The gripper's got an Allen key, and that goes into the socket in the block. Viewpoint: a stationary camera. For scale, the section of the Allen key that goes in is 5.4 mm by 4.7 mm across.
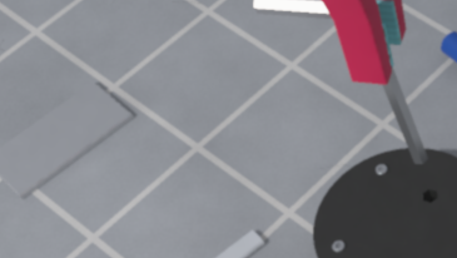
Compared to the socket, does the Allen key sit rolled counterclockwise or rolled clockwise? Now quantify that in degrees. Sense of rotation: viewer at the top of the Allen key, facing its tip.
12.0° counterclockwise
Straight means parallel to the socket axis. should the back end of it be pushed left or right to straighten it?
right
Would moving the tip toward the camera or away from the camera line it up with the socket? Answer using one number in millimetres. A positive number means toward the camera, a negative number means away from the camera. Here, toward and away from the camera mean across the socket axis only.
-0.7
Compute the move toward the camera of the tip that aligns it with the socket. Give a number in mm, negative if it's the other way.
-0.7
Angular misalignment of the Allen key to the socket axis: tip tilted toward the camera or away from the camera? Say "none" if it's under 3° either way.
away
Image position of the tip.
(420, 158)
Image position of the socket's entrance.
(430, 195)
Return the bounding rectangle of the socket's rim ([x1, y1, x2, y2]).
[422, 189, 437, 202]
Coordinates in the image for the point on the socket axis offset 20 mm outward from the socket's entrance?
(421, 162)
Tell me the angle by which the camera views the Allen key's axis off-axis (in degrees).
30.8
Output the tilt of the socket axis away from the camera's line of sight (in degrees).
34.7
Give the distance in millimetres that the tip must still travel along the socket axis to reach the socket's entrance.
23.1 mm
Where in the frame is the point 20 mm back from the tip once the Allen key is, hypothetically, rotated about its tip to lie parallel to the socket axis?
(410, 120)
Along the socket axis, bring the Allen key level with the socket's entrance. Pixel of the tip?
(430, 197)
